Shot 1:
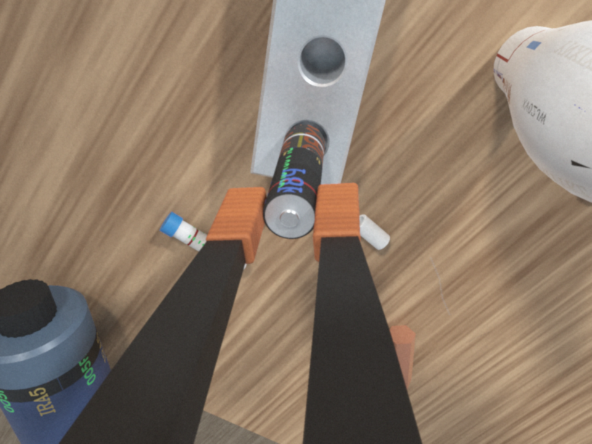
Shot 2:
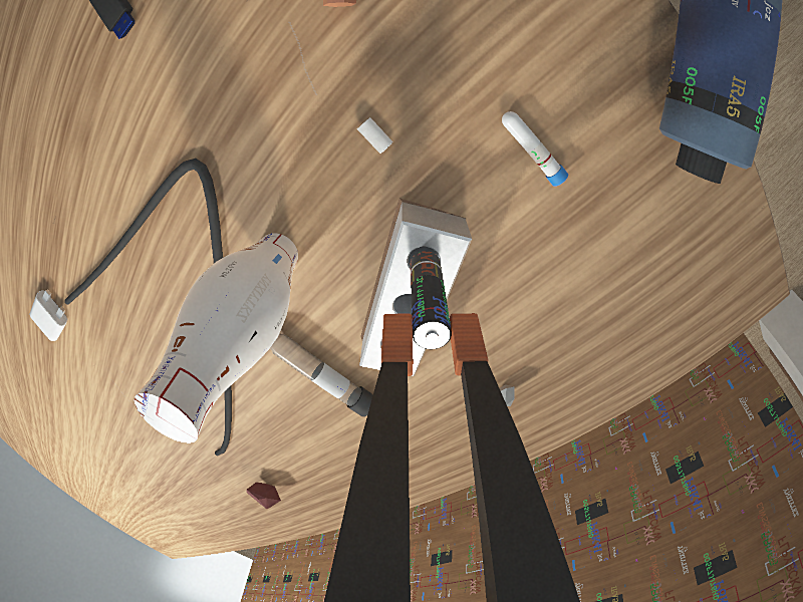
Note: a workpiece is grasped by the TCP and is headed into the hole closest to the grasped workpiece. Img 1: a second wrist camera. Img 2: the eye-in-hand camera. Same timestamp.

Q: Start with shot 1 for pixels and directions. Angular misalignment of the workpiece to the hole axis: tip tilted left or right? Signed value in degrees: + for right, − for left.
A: 0
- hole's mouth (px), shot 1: (306, 141)
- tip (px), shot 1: (304, 143)
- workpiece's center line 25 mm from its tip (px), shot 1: (298, 174)
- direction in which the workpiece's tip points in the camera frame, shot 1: [0.09, -0.52, 0.85]
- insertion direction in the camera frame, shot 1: [0.09, -0.51, 0.85]
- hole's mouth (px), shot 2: (423, 260)
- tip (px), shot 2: (425, 264)
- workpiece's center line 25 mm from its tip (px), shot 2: (428, 295)
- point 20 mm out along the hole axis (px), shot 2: (425, 285)
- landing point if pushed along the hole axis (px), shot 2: (425, 261)
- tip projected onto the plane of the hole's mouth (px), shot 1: (304, 141)

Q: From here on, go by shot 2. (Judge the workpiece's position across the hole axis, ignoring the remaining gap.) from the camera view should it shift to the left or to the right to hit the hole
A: to the left

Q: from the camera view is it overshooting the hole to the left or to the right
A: to the right
